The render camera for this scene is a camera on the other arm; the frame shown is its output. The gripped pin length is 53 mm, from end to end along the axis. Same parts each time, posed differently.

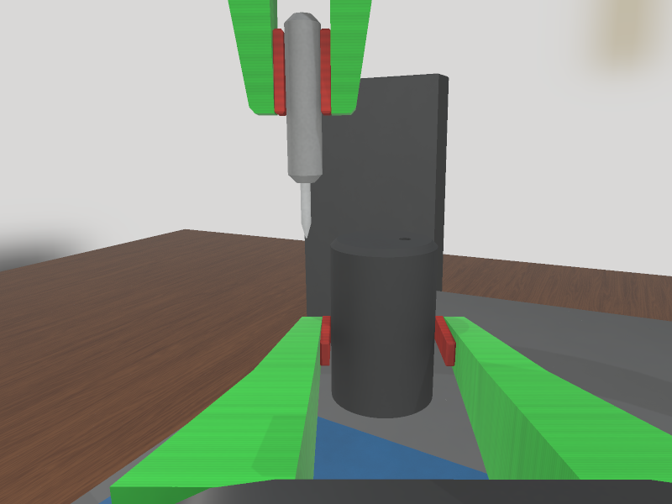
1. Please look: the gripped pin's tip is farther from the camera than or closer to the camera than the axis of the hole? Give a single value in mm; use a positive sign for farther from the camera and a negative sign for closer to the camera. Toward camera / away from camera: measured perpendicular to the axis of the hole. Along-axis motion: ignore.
-12.8
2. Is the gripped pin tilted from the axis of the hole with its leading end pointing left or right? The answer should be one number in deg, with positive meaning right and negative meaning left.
0.0
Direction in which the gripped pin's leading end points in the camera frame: [0.00, 0.98, 0.22]
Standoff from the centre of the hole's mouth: 2.8 mm

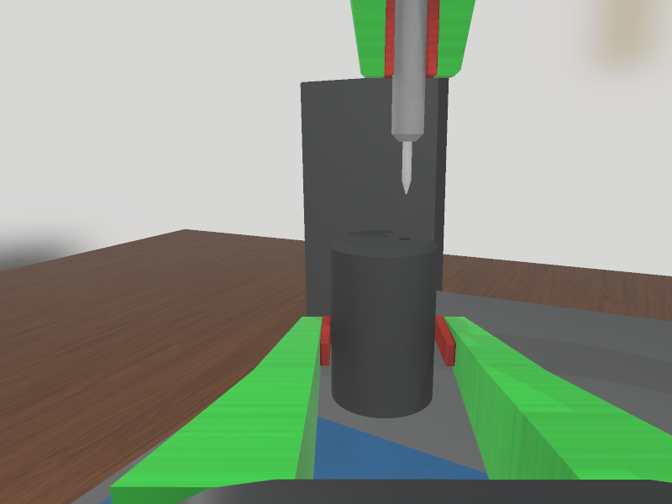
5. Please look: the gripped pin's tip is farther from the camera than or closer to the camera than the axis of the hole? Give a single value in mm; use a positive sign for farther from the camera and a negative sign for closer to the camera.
0.0
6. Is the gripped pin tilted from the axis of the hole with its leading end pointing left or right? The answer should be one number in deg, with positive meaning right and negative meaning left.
0.0
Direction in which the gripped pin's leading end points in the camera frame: [0.00, 0.98, 0.22]
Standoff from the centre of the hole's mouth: 12.6 mm
